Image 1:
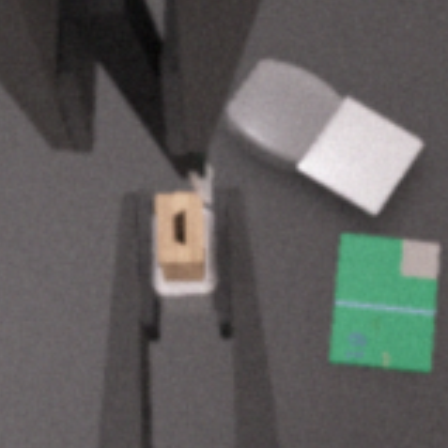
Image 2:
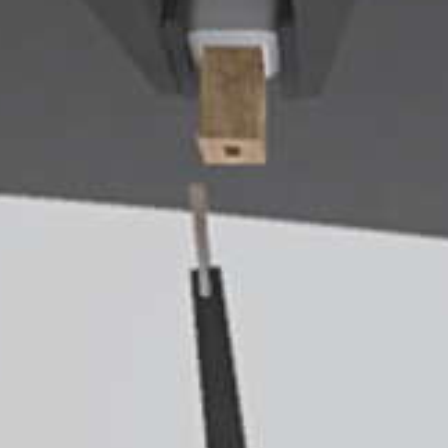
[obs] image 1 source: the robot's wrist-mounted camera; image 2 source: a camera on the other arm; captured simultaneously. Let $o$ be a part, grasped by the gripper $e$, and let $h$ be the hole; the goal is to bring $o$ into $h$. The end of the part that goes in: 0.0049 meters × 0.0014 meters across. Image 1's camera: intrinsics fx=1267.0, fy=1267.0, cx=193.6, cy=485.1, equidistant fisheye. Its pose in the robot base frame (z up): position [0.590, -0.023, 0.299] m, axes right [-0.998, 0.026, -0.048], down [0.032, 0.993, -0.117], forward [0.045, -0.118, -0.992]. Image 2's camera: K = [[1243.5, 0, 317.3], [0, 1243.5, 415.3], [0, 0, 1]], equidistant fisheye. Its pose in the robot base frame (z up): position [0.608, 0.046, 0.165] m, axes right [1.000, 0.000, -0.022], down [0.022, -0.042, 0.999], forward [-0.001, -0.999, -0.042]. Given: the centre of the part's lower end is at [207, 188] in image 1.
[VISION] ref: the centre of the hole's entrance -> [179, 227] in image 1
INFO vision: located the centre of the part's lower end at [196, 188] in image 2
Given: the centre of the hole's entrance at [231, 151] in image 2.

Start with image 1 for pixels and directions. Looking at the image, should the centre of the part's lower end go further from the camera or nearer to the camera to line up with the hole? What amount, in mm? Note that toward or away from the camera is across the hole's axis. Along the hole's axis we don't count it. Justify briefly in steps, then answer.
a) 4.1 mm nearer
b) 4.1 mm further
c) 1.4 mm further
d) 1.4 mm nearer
Image 1: leading end at [207, 188], hole at [179, 227]
Image 2: leading end at [196, 188], hole at [231, 151]
Let g be the gap along the axis, d the offset away from image 1's camera, and s the offset to the right in image 1
s ≈ 4.5 mm
In image 1 it looks 4.6 mm out along the axis: 0.32 g + 0.95 d - 0.04 s = 4.6
In image 2 it looks 4.0 mm out along the axis: 0.97 g + 0.25 d + 0.05 s = 4.0
Solving: g = 2.8 mm, d = 4.1 mm
Final answer: a
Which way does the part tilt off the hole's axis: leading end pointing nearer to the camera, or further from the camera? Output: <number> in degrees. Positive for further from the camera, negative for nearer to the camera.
-2
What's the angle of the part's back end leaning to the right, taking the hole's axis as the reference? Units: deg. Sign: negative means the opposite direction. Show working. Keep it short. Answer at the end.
Leading end at [207, 188]
50 mm back along its center line: [115, 19]
If it were straight, that would be at [187, 18]
The difference has a component of 71.6 px to the left
At about 10.1 px/mm, that's 71.6 / 10.1 = 7.1 mm
Its back end leans asin(7.1 / 50) = 8° that way, so its leading end points to the right
Final answer: -8
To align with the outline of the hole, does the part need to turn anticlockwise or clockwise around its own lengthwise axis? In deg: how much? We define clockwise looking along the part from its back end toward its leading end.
anticlockwise, 3°
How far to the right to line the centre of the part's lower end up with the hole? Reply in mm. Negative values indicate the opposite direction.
-4.5
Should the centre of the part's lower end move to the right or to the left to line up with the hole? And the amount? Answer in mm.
left, 4.5 mm
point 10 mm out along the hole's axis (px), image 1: [175, 203]
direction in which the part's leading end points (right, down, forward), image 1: [0.19, 0.12, 0.97]
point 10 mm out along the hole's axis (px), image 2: [228, 246]
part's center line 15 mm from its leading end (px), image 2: [212, 326]
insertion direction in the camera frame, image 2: [0.02, -1.00, 0.05]
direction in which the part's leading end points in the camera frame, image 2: [-0.12, -0.99, 0.03]
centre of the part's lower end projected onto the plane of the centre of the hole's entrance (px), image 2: [197, 162]
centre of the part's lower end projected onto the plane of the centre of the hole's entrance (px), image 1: [207, 195]
